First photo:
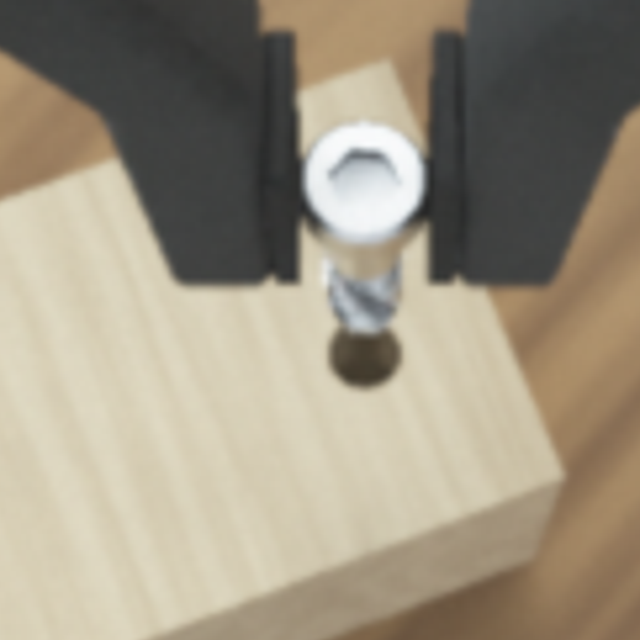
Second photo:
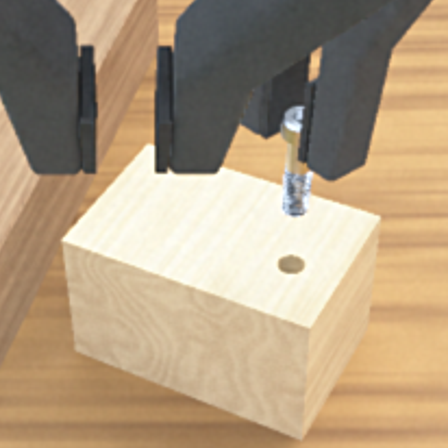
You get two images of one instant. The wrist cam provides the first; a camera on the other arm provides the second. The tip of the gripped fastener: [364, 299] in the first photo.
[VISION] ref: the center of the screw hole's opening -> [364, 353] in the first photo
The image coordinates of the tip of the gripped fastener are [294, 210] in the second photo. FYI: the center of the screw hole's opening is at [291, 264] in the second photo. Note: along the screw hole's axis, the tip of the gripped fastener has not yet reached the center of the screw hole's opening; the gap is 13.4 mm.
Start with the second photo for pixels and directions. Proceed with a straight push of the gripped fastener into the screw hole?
Not yet. Tilt the gripped fastener's top 3° left and 3° closer to the camera, pivoting on its leading end. Then push it straight in.
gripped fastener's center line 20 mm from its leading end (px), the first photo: [364, 178]
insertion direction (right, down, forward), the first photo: [-0.02, 0.20, 0.98]
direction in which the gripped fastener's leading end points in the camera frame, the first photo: [-0.02, 0.27, 0.96]
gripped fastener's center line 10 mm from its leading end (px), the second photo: [299, 165]
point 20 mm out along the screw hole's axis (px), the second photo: [295, 181]
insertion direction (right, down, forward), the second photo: [0.04, 0.72, 0.69]
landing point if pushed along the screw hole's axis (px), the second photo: [291, 264]
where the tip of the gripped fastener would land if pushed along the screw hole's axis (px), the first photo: [364, 352]
